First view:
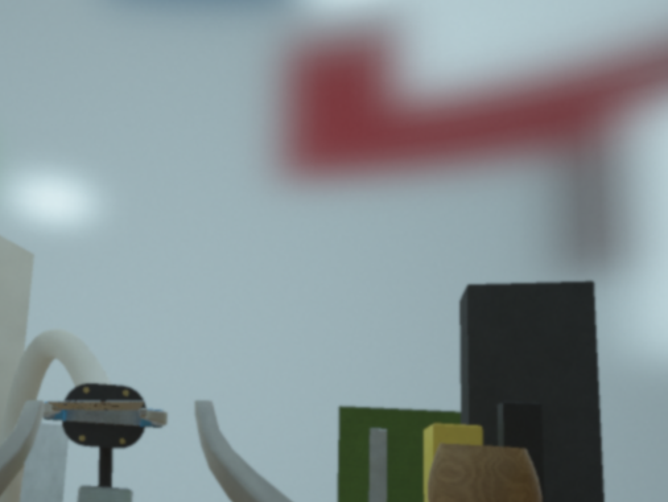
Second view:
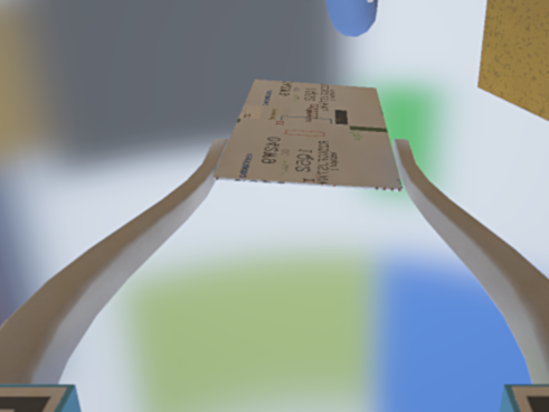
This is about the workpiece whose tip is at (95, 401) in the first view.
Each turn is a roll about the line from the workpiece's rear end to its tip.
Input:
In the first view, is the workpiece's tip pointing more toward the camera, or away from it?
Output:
Toward
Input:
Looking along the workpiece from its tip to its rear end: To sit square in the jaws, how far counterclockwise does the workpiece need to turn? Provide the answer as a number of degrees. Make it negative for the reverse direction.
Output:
-4
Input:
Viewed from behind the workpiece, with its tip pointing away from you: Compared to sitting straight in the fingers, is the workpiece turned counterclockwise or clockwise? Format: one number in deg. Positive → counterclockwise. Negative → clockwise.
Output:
-4
